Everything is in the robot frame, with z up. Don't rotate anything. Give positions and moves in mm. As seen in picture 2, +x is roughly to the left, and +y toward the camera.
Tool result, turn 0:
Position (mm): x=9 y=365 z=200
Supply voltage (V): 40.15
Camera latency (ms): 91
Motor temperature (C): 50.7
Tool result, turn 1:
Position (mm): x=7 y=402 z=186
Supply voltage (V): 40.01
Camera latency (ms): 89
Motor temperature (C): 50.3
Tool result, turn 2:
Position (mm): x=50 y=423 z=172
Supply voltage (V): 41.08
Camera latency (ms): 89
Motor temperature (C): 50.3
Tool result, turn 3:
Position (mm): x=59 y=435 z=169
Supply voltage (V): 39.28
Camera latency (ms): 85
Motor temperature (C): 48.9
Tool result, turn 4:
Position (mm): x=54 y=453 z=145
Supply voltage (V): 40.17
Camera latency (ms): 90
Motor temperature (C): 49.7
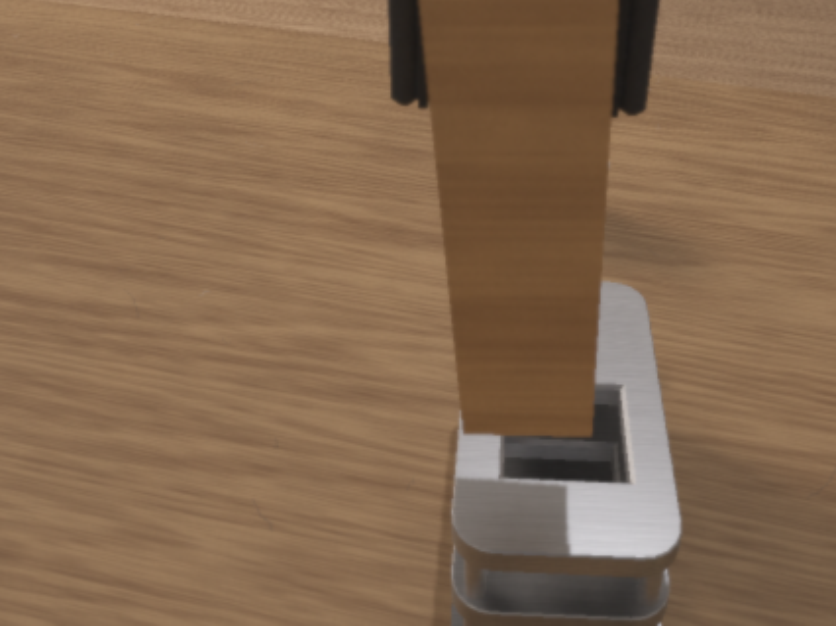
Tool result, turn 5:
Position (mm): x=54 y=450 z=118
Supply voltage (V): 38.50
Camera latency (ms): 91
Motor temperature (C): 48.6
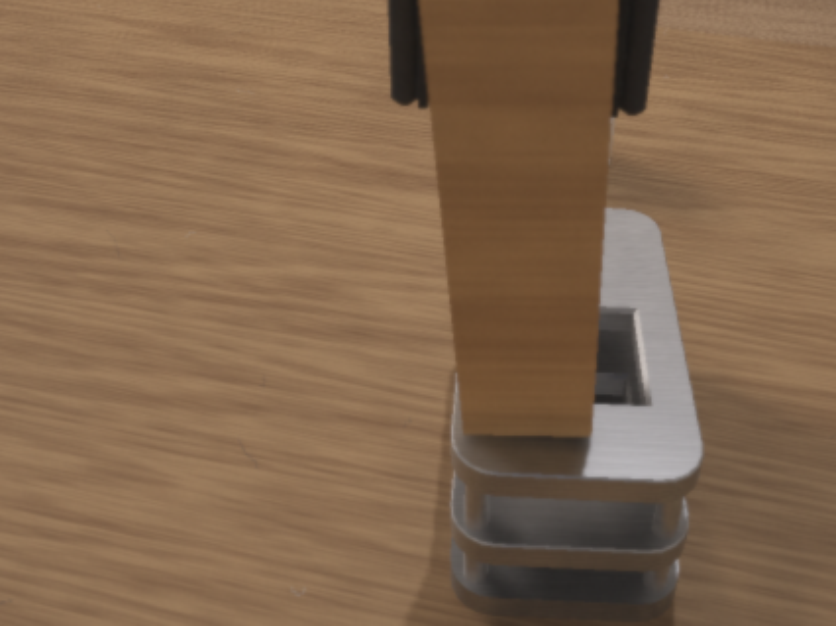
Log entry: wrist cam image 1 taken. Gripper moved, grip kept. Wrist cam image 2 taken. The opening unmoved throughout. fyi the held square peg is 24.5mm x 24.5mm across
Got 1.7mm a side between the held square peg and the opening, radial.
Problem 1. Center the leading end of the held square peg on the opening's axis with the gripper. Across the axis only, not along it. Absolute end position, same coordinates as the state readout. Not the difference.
x=43 y=438 z=118
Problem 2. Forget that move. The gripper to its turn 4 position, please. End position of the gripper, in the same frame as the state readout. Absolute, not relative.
x=54 y=453 z=145
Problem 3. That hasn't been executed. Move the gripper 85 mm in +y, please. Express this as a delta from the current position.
x=0 y=85 z=0
